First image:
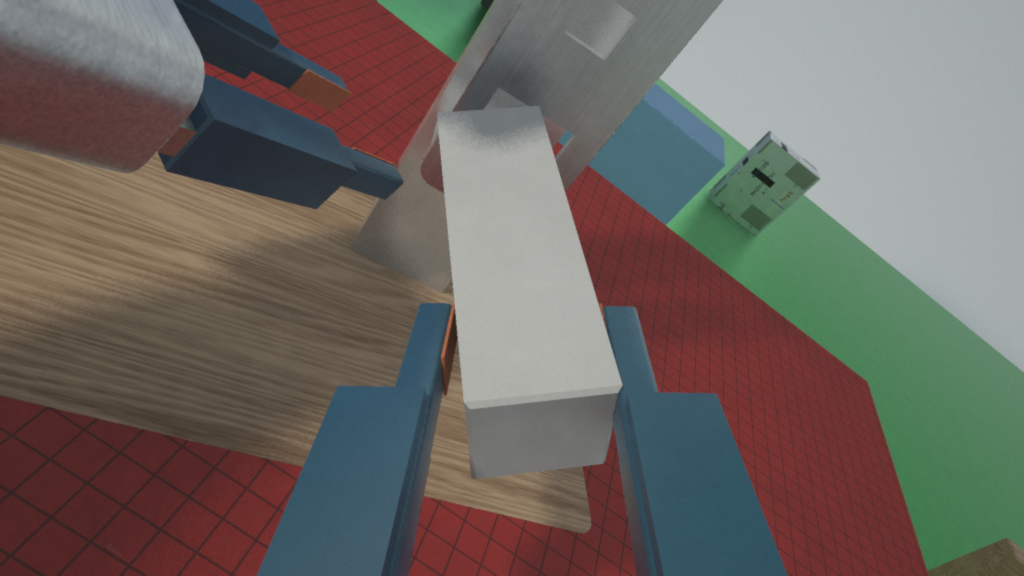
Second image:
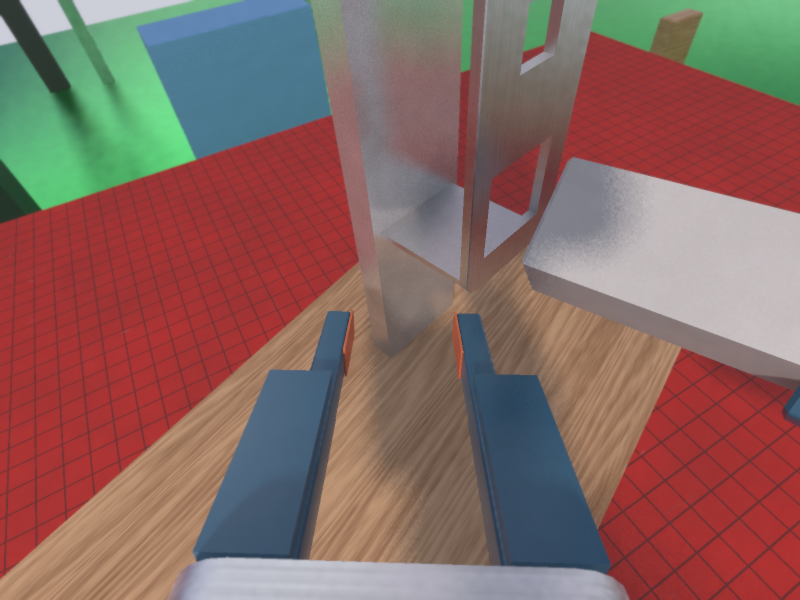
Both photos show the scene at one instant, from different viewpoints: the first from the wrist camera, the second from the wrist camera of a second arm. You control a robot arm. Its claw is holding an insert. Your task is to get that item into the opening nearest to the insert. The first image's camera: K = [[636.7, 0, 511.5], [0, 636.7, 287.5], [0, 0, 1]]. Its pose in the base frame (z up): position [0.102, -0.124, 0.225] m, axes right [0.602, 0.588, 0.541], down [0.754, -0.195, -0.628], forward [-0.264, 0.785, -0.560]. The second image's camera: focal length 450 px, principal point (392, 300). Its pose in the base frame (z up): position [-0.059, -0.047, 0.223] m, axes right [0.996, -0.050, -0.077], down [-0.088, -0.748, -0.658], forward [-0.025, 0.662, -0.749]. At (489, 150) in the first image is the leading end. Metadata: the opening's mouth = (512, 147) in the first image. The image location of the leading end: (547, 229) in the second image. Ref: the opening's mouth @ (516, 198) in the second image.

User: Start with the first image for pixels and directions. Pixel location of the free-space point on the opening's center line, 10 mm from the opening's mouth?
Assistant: (511, 159)

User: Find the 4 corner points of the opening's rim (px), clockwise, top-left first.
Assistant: (498, 87), (575, 135), (525, 200), (451, 158)

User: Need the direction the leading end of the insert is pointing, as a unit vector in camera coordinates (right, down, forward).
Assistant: [-0.13, -0.73, 0.67]

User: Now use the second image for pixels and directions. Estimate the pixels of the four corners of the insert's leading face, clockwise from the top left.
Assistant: (567, 161), (568, 204), (530, 285), (521, 260)

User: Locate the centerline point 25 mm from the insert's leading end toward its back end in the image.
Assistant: (621, 253)

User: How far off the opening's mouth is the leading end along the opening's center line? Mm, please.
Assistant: 20.6 mm

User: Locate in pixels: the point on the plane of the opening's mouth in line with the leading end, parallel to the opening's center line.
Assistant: (499, 206)

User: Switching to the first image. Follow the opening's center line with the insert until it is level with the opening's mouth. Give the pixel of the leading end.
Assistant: (492, 126)

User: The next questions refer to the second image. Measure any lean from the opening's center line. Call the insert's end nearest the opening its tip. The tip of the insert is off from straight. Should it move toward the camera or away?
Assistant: away

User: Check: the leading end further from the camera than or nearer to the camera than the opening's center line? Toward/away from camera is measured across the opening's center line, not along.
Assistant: Nearer

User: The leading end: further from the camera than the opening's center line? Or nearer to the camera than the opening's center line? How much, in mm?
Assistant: Nearer, 11.4 mm

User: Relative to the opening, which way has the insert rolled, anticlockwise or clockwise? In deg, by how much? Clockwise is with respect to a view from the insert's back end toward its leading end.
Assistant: Anticlockwise, 33°

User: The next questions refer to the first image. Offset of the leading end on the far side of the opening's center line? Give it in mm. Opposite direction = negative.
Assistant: -8.5

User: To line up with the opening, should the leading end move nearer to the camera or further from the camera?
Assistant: Further
